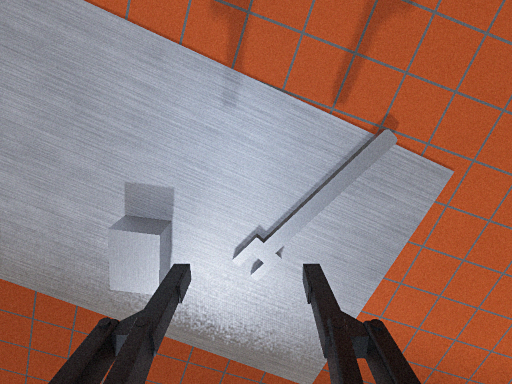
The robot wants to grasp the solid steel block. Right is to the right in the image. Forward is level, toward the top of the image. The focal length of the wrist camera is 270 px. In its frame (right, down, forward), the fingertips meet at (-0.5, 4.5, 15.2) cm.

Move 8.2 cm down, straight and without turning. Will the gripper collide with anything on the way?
Yes

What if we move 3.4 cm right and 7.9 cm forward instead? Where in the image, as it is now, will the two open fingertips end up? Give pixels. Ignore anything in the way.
(250, 129) and (383, 127)

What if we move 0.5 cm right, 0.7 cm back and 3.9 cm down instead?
(212, 248) and (301, 248)
